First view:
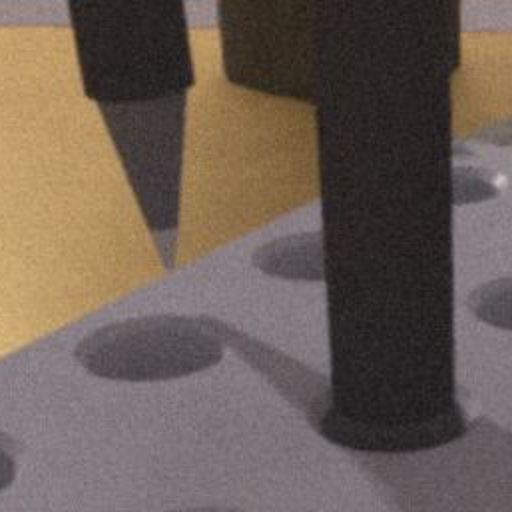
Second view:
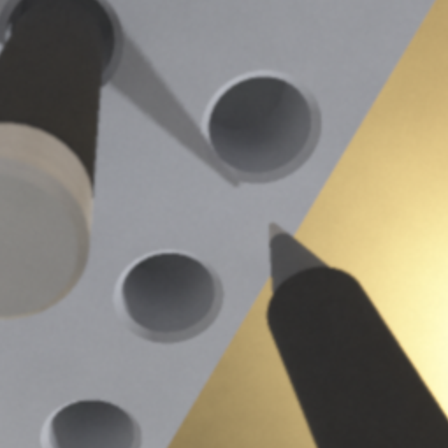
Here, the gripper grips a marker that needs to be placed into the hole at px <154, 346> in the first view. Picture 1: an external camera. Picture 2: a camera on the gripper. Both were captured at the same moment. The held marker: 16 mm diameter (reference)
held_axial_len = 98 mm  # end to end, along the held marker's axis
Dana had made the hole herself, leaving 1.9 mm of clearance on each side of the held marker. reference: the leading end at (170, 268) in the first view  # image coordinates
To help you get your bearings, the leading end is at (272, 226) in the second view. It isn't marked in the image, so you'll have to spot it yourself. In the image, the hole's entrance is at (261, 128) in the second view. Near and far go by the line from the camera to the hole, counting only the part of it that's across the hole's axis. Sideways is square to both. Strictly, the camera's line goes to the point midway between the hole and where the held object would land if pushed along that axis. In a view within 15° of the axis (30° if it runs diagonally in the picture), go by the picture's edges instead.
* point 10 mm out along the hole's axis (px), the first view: (146, 281)
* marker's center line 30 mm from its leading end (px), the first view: (137, 71)
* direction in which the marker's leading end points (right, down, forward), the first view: [0.06, 0.87, 0.49]
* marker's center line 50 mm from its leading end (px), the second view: (370, 413)
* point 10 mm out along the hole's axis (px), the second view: (272, 149)
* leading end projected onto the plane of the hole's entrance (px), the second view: (268, 215)
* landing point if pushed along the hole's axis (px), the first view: (173, 296)

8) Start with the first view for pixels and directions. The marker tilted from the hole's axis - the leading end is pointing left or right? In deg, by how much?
right, 3 degrees

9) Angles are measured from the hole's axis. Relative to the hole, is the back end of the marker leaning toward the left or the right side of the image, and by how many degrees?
Toward the left side, 3 degrees

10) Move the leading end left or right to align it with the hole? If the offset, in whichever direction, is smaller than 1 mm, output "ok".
left

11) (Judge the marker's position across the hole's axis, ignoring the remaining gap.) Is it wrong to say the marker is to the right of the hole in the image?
No

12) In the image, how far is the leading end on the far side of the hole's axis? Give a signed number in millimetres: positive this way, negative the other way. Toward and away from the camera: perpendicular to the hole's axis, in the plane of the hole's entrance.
18.1

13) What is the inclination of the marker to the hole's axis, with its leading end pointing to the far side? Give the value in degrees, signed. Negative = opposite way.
-1

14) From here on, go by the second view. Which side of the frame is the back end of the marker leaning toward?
Right

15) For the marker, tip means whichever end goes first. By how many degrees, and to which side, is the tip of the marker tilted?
3° to the left
